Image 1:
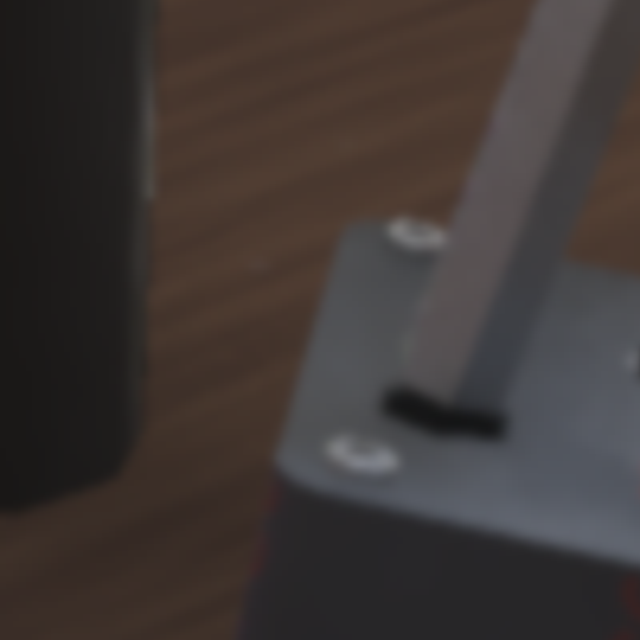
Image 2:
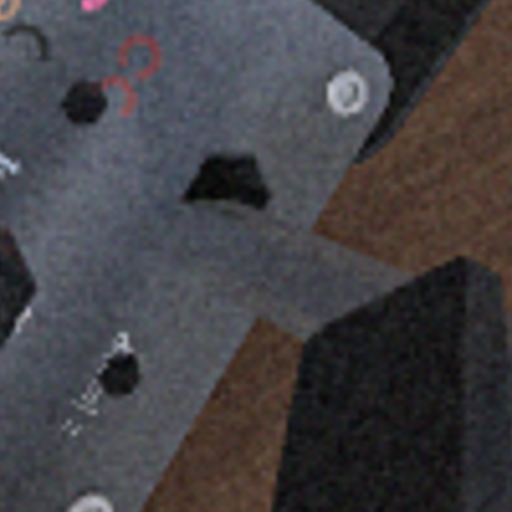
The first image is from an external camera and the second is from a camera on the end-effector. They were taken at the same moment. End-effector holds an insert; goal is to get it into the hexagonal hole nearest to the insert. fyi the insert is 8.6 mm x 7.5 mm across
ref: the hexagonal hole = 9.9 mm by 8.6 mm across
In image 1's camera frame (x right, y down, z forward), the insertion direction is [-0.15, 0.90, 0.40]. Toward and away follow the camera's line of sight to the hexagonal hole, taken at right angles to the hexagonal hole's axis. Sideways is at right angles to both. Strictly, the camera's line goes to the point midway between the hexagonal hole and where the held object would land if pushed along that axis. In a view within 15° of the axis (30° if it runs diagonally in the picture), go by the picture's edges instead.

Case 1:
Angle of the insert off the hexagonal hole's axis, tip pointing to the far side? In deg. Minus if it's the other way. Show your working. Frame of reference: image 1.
If it were straight, the insert would be seen about 71° from end-on
It's seen about 70° from end-on
Its tail end leans 71 - 70 = 1° to the near side, so its tip points to the far side
Answer: 1
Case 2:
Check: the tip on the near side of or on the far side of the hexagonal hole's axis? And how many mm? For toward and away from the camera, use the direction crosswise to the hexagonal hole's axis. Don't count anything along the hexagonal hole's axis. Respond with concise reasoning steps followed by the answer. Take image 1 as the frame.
Image 1: tip at [449, 384], hexagonal hole at [442, 413]
Image 2: tip at [208, 237], hexagonal hole at [228, 198]
Let g be the gap along the axis, d the offset away from image 1's camera, and s the offset to the right in image 1
s ≈ 0.0 mm
In image 1 it looks 2.1 mm out along the axis: 0.94 g + 0.33 d = 2.1
In image 2 it looks 4.3 mm across the axis (down is positive): 0.99 d - 0.1 s = 4.3
Solving: g = 0.7 mm, d = 4.3 mm
Answer: 4.3 mm to the far side
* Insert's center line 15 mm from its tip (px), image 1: [525, 193]
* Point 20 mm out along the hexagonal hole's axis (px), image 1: [507, 144]
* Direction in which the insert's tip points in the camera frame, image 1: [-0.27, 0.86, 0.43]
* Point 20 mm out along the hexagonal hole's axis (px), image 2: [328, 248]
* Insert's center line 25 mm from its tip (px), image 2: [309, 286]
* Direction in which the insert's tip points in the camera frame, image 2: [-0.48, -0.18, 0.86]
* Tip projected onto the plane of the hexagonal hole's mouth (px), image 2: [205, 235]
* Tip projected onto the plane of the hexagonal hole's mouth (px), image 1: [447, 393]
